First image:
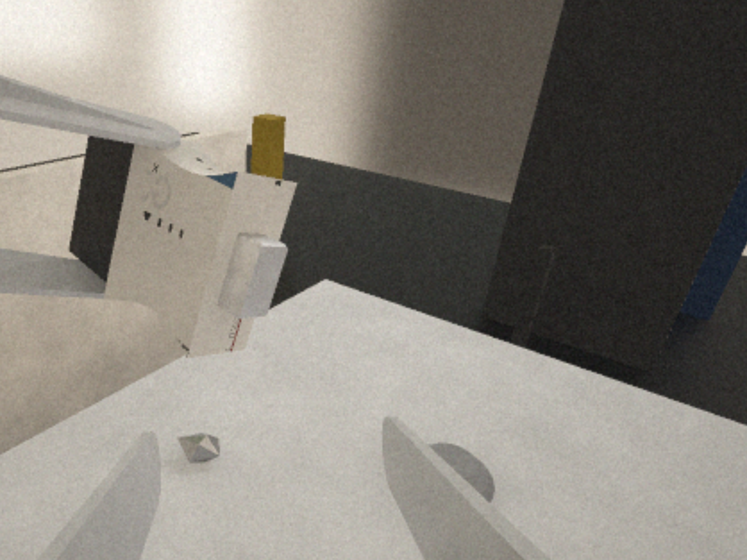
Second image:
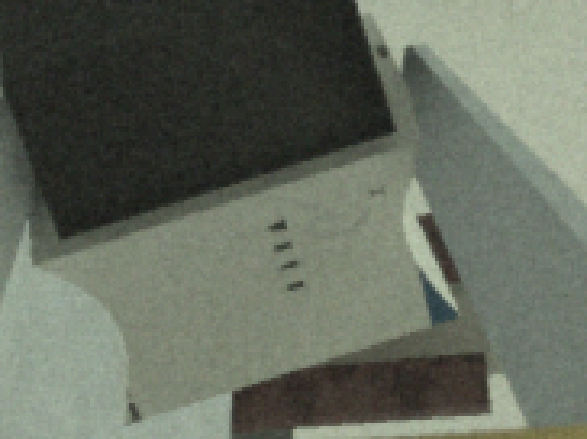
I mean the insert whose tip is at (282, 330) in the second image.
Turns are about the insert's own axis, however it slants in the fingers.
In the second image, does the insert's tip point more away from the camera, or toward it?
away

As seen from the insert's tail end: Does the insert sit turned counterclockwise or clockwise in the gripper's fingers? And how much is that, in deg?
9° counterclockwise

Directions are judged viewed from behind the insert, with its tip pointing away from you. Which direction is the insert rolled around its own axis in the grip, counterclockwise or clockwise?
counterclockwise

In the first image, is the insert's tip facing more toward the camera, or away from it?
toward
